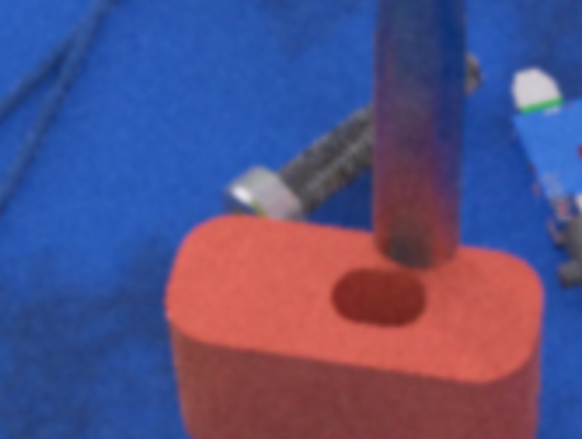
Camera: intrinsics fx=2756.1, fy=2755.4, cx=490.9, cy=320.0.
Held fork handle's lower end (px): (415, 254)
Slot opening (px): (379, 297)
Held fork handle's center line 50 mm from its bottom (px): (419, 80)
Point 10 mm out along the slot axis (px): (378, 265)
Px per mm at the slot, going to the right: 5.3
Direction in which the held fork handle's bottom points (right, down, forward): [-0.03, 0.59, 0.81]
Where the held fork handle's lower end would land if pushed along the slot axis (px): (416, 259)
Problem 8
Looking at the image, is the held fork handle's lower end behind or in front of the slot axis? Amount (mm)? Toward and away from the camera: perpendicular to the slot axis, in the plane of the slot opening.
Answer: Behind, 8.7 mm
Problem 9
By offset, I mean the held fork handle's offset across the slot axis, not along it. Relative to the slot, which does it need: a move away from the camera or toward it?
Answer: toward
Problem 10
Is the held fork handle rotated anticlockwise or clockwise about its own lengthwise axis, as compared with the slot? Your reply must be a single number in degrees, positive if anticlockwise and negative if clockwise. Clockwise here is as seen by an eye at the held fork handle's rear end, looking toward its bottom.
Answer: 0
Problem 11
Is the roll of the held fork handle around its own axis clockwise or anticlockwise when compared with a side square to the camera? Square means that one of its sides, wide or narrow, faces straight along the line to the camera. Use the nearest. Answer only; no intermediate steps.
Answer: Clockwise
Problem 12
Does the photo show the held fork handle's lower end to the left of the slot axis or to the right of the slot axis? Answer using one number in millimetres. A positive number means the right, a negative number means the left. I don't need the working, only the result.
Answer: 7.2
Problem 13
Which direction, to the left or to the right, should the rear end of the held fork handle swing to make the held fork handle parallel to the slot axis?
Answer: Left
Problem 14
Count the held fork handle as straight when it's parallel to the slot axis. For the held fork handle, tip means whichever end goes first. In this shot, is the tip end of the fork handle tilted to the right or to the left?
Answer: It's tilted to the left.
